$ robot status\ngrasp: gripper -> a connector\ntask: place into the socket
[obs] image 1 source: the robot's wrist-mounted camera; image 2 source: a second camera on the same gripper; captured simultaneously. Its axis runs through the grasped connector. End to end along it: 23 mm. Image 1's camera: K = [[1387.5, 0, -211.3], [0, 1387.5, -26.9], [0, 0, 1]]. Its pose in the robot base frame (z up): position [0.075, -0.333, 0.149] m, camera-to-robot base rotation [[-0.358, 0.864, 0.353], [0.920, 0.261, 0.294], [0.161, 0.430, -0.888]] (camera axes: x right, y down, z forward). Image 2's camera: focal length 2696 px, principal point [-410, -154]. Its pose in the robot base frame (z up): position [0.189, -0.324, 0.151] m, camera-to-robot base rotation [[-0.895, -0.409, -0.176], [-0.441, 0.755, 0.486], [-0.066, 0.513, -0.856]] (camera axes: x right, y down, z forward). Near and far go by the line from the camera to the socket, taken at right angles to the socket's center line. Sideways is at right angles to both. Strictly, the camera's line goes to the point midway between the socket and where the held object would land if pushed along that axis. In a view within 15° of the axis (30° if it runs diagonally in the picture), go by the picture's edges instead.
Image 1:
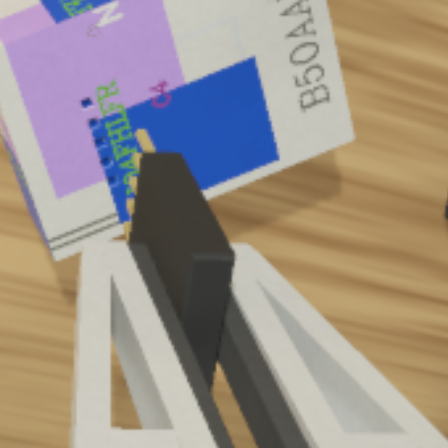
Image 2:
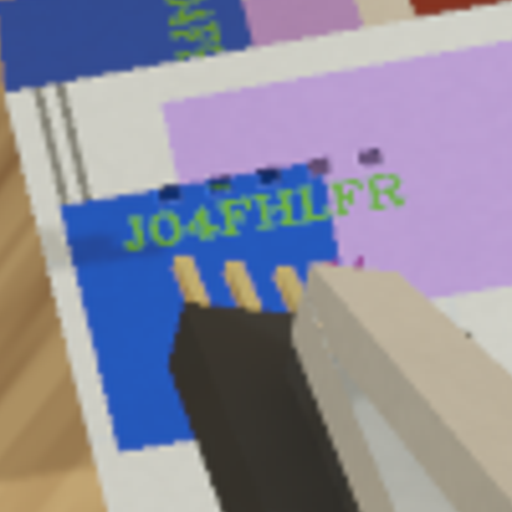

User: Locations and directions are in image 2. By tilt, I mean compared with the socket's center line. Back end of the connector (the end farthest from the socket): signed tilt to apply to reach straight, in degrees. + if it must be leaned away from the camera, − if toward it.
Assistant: 7°
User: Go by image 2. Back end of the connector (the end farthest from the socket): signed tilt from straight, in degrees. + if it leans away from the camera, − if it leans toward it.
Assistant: -7°
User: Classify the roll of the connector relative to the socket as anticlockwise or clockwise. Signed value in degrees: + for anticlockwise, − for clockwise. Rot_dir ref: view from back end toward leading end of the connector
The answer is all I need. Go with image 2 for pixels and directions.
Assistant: -22
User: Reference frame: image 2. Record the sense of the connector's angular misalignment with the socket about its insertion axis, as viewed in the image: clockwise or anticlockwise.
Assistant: clockwise
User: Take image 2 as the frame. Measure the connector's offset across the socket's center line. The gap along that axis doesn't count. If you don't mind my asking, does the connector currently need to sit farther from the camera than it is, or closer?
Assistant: closer
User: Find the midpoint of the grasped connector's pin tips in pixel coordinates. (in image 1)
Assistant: [133, 179]
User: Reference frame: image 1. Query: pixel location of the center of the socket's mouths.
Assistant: [100, 143]
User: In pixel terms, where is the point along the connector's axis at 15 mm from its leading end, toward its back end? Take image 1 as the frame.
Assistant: [175, 270]
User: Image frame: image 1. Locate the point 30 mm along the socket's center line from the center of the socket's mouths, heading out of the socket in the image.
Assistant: [235, 345]
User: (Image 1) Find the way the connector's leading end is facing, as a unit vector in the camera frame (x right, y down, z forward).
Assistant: [-0.01, -0.38, 0.92]
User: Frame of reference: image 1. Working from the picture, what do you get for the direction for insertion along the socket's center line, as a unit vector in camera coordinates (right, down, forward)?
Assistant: [-0.16, -0.43, 0.89]
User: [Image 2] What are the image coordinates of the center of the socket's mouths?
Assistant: [268, 177]
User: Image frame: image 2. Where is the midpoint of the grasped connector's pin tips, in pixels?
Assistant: [283, 272]
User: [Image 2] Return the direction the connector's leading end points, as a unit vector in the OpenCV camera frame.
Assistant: [-0.01, -0.38, 0.92]
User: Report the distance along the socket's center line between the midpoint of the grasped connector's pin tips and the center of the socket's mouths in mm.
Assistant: 6.5 mm
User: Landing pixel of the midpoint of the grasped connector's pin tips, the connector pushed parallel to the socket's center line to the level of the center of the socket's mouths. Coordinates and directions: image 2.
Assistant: [263, 191]
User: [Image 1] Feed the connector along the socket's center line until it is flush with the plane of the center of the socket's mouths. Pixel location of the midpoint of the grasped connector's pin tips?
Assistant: [108, 142]
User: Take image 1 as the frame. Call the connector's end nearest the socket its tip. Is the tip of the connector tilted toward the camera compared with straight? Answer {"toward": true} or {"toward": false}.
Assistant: {"toward": false}
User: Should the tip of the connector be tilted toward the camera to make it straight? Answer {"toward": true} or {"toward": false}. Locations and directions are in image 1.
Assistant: {"toward": true}
